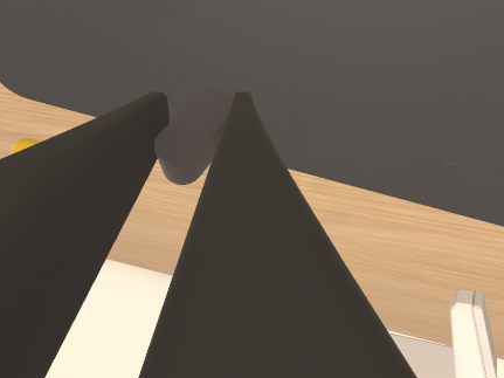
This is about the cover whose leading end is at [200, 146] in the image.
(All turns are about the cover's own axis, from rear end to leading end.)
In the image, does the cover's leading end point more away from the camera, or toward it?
Away
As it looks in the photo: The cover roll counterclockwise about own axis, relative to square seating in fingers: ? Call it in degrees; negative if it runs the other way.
-31
